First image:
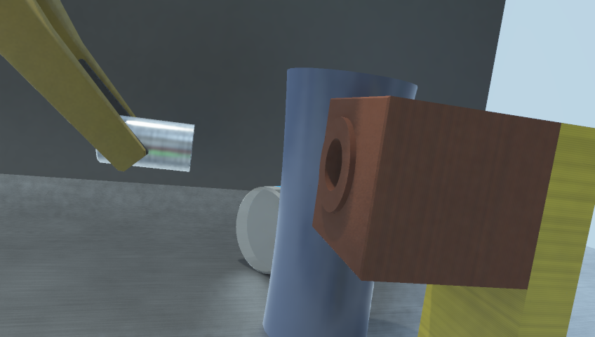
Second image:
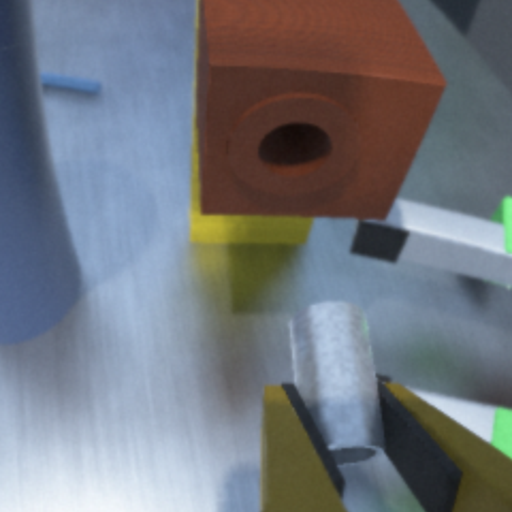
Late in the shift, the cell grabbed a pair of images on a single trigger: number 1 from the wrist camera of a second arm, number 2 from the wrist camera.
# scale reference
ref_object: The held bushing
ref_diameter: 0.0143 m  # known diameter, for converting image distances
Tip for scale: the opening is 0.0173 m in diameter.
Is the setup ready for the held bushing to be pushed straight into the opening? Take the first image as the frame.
Yes. It's lined up and straight, so guide it straight in.
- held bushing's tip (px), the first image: (192, 148)
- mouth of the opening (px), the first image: (333, 164)
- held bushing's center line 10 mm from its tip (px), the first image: (157, 144)
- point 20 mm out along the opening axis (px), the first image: (272, 157)
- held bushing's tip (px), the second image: (327, 321)
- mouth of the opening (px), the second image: (295, 150)
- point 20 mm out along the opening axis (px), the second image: (308, 216)
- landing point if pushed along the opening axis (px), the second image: (296, 150)
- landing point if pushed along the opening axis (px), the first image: (333, 164)
